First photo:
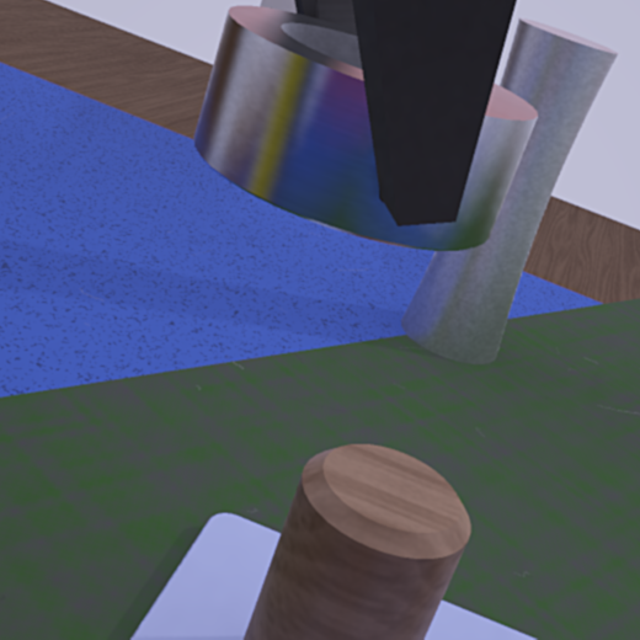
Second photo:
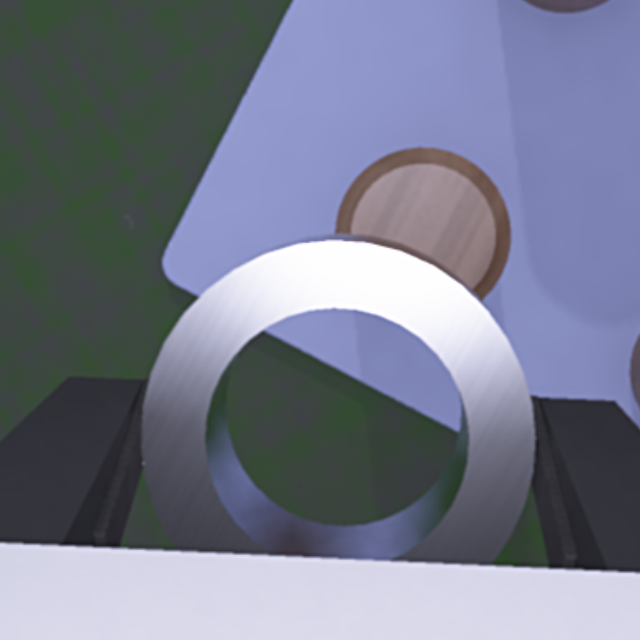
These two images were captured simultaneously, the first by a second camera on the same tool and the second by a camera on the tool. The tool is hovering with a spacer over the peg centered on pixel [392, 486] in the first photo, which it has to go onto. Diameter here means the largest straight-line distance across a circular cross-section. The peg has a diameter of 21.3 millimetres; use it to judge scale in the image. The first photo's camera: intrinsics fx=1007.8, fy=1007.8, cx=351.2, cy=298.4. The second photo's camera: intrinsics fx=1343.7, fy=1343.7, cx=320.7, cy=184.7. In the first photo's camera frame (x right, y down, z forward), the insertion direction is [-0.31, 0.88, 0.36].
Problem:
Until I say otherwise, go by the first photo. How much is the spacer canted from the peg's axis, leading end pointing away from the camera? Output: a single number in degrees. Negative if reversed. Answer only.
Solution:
0
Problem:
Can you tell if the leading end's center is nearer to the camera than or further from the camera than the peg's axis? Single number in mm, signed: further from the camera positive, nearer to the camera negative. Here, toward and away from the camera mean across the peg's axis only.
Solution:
2
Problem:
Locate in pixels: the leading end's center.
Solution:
(344, 184)
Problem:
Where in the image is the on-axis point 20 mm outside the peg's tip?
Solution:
(450, 340)
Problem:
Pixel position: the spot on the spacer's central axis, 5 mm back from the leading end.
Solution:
(358, 141)
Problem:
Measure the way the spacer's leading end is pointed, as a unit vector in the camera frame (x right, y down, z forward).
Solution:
[-0.31, 0.88, 0.36]
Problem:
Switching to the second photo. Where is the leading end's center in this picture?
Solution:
(342, 409)
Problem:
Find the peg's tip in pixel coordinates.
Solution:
(423, 236)
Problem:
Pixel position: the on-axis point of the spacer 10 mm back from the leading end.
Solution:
(338, 429)
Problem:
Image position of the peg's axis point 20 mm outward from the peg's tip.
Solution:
(427, 246)
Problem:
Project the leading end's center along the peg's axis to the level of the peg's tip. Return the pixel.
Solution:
(353, 359)
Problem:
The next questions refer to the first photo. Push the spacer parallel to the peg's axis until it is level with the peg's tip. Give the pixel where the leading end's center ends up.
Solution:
(262, 430)
